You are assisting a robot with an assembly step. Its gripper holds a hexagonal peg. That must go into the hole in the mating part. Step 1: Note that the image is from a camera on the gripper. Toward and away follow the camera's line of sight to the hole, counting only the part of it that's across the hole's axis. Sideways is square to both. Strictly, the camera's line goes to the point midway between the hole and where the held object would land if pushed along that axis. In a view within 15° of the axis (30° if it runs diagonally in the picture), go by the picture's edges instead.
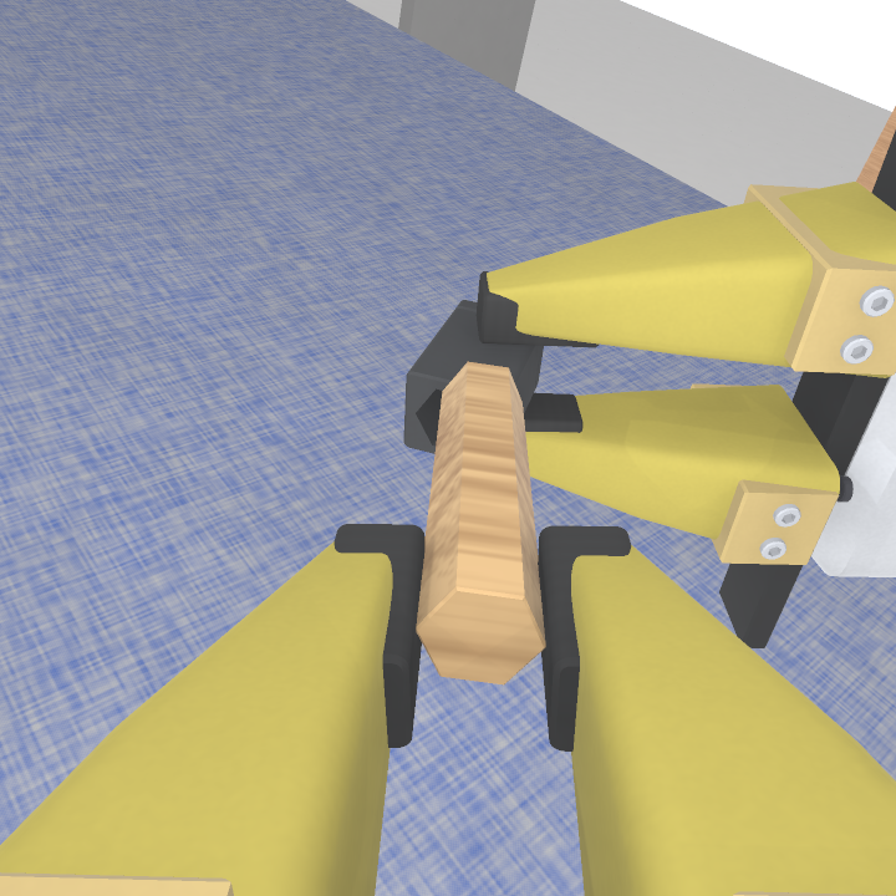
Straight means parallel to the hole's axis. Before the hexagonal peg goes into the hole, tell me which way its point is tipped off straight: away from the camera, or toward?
Away
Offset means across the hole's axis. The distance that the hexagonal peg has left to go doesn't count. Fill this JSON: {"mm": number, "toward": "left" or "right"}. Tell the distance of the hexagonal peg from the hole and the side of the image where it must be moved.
{"mm": 1.9, "toward": "left"}
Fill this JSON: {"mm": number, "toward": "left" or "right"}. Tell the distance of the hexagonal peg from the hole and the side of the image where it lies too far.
{"mm": 1.9, "toward": "right"}
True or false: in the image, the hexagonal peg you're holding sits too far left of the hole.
False
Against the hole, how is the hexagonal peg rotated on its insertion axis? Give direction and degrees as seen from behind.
Clockwise 3°
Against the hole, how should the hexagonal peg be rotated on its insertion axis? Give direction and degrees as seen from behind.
Anticlockwise 3°
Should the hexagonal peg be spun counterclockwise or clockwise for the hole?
Counterclockwise
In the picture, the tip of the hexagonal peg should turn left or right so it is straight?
right
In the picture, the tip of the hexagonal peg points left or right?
left
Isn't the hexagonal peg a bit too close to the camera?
Yes
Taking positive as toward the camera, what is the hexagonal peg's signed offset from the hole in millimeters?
+9.2 mm
